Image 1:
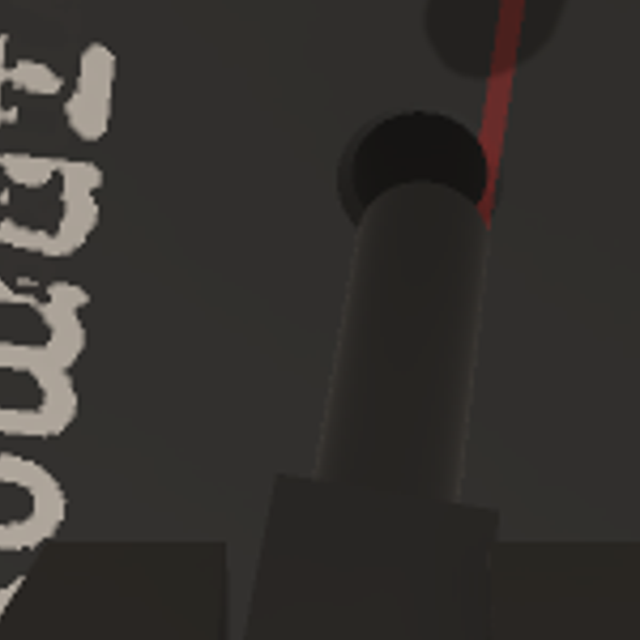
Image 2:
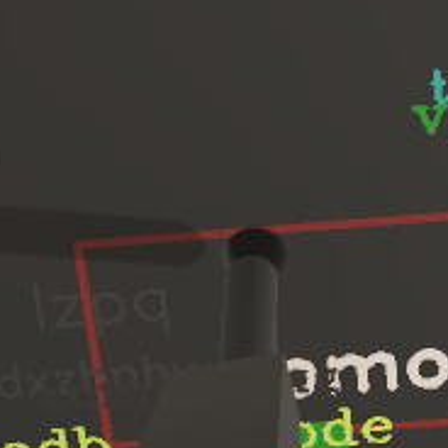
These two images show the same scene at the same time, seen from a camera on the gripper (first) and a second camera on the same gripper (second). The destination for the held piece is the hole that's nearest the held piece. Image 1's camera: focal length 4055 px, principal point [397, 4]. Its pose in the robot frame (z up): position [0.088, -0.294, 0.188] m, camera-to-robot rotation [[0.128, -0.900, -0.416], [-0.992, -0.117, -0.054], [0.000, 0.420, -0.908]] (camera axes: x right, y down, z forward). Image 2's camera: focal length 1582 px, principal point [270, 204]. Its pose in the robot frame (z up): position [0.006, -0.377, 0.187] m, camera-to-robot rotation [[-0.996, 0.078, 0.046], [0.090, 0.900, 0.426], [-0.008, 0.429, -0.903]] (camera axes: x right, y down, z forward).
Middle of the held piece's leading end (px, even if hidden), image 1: [424, 233]
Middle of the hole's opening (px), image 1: [420, 179]
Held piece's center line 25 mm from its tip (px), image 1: [373, 574]
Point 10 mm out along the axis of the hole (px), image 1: [421, 303]
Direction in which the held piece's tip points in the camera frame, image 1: [0.07, -0.40, 0.92]
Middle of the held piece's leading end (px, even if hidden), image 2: [251, 273]
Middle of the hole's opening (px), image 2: [253, 254]
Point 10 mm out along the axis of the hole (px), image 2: [251, 302]
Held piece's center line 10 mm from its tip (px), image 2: [249, 331]
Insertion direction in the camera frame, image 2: [0.01, -0.43, 0.90]
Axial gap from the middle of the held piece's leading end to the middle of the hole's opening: 4 mm
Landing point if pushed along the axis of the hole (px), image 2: [252, 252]
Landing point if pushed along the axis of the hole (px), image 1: [423, 179]
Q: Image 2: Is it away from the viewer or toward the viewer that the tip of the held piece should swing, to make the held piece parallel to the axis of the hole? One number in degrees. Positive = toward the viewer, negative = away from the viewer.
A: -4
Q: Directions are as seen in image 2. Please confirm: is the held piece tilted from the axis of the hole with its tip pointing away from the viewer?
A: No
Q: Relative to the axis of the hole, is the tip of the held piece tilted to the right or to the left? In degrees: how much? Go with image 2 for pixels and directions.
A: 0°
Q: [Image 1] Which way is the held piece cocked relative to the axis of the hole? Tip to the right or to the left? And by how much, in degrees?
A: Right, 4°
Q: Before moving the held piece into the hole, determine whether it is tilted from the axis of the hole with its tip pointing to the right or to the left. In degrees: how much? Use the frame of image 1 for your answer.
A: Right, 4°
